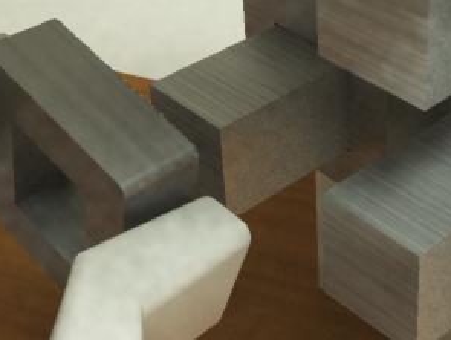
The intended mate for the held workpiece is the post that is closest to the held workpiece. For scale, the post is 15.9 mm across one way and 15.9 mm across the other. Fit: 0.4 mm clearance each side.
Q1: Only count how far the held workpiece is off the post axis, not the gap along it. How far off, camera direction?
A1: 4.1 mm too far from the camera.
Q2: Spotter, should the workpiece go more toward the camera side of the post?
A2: Yes
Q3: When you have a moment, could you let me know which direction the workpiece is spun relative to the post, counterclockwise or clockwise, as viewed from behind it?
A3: Clockwise
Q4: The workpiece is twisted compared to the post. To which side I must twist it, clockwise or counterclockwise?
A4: Counterclockwise
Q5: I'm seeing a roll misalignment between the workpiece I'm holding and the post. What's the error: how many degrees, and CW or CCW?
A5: 13° CW
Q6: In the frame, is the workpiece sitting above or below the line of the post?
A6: Above
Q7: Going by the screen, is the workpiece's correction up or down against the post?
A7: The correction is down on the screen.
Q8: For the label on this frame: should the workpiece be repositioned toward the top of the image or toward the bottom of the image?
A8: Bottom
